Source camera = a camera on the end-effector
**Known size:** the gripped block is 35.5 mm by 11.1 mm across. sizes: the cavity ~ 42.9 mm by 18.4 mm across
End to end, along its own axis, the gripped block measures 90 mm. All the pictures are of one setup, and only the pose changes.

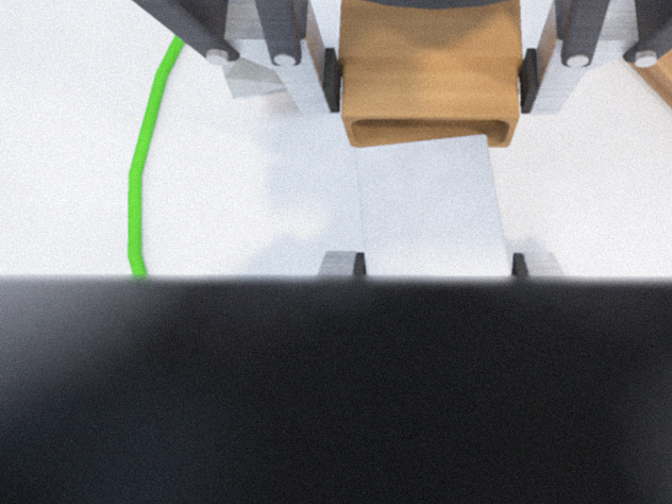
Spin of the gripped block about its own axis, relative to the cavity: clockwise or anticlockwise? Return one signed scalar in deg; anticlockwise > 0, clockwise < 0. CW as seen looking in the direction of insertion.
-1
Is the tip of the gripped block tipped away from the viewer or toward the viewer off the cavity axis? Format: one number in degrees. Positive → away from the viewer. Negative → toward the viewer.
4
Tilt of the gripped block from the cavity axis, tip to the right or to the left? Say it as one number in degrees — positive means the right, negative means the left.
-7
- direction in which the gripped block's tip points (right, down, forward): [-0.13, -0.93, 0.34]
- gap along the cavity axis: 5.0 mm

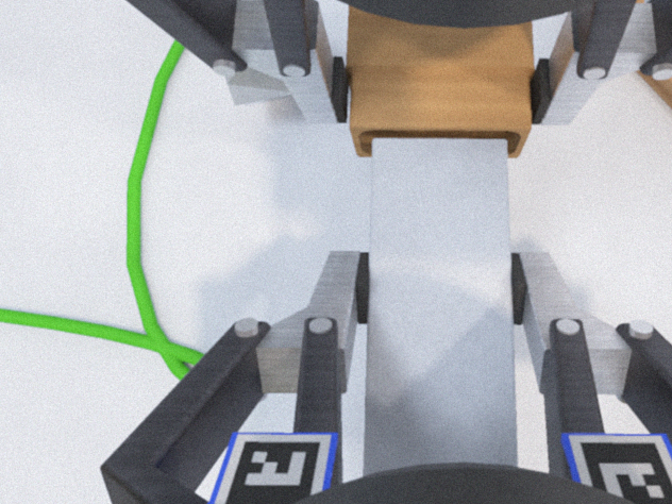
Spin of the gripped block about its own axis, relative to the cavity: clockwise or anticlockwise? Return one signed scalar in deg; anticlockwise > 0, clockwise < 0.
0
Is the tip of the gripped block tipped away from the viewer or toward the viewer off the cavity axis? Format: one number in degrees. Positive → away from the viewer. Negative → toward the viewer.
0
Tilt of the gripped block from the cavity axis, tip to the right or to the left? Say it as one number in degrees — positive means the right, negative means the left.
0
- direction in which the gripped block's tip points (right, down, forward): [0.00, -0.96, 0.27]
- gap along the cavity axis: 0.8 mm

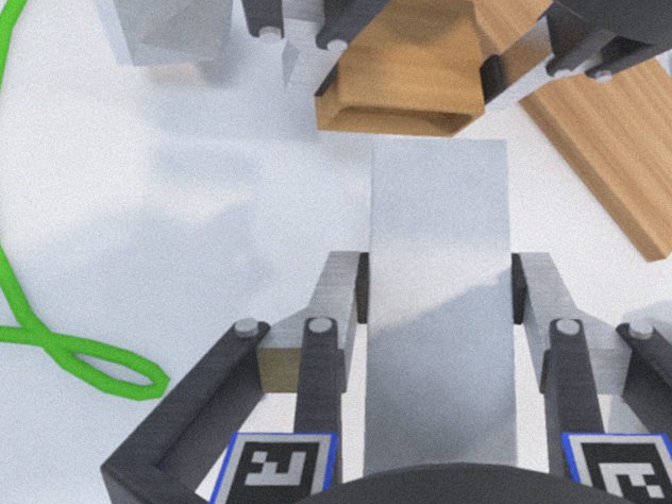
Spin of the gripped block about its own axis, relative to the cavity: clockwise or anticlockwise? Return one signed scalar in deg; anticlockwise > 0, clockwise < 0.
26
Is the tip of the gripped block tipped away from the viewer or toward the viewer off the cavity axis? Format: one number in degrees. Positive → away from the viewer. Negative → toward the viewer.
4
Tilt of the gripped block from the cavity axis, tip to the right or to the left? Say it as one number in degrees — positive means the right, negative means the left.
7
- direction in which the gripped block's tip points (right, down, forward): [0.00, -0.96, 0.27]
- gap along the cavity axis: 14.1 mm

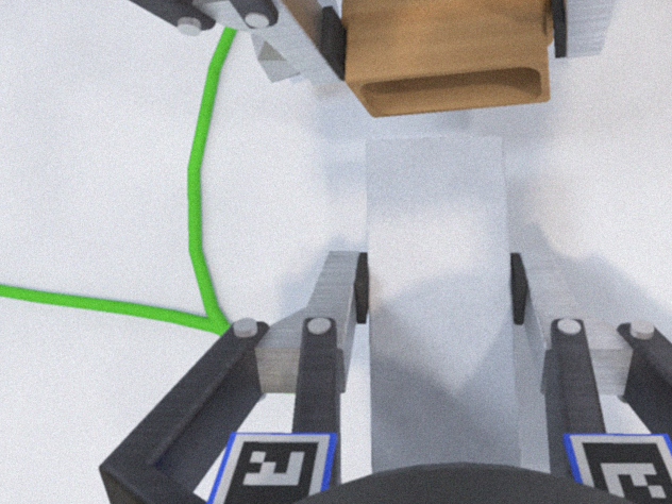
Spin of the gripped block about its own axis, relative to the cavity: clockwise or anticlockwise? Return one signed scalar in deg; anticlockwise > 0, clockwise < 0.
-11
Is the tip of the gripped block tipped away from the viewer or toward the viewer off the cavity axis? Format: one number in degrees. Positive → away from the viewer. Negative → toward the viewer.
-6
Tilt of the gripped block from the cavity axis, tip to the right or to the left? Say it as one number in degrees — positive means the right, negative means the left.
-2
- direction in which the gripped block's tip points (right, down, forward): [-0.03, -0.99, 0.16]
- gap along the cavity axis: 6.7 mm

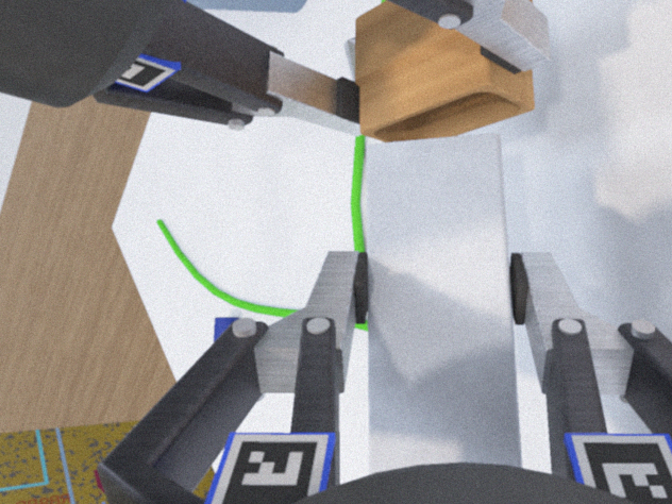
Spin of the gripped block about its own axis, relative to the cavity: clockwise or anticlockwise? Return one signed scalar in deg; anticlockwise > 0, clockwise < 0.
-32
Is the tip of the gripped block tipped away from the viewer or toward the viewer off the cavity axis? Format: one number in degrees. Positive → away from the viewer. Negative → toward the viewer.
0
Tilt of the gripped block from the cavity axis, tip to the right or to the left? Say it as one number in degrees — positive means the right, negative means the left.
0
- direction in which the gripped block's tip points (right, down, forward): [-0.03, -0.97, 0.25]
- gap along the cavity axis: 8.3 mm

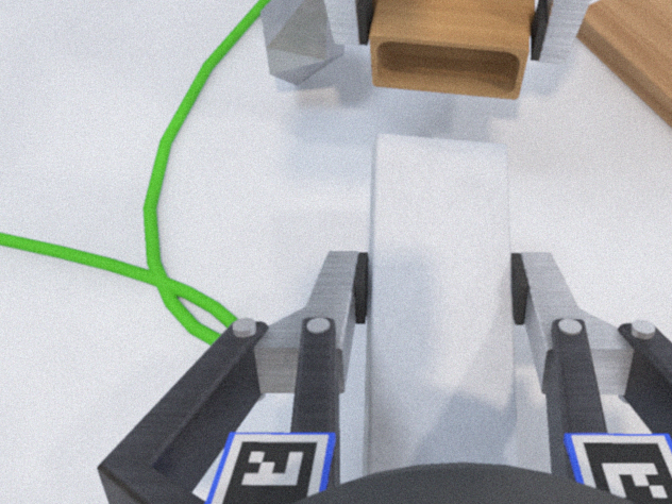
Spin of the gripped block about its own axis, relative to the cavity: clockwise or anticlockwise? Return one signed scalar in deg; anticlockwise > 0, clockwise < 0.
-12
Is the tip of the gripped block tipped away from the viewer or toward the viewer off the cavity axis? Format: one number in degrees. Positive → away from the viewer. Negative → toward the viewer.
-15
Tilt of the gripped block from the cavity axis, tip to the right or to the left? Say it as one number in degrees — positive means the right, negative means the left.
-6
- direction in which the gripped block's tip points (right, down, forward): [0.00, -0.96, 0.27]
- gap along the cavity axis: 32.5 mm

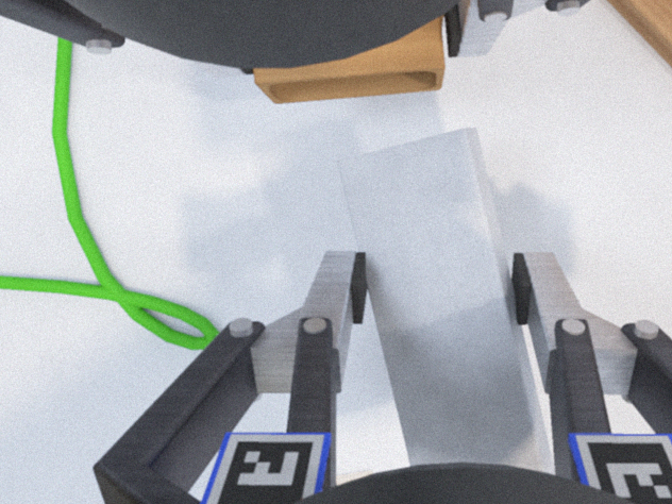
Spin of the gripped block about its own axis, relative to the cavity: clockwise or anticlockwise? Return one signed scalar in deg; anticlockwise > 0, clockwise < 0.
23
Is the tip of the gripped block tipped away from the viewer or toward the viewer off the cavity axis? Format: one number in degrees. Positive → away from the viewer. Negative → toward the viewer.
-6
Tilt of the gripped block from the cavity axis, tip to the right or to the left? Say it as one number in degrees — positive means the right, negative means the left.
-8
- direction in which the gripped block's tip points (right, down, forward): [-0.23, -0.97, -0.05]
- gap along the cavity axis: 16.8 mm

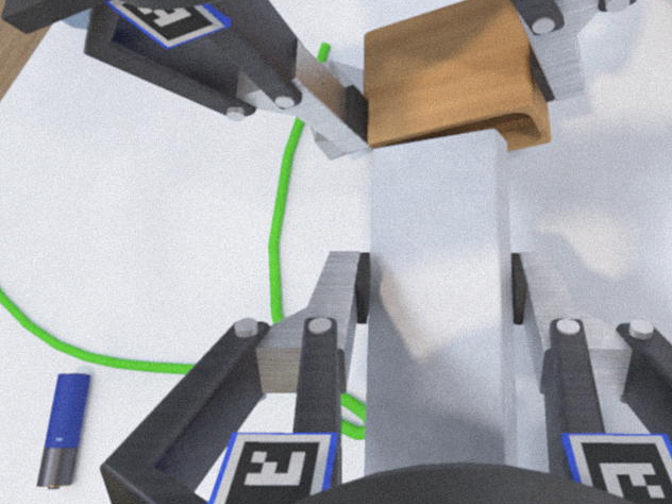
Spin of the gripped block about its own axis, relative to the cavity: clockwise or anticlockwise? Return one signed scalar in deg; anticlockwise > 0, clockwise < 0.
1
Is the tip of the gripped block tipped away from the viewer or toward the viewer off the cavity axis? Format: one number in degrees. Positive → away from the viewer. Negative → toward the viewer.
-7
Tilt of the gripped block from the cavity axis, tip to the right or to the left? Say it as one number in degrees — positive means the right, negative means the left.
2
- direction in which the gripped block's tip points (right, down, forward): [0.00, -0.96, 0.27]
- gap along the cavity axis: 2.0 mm
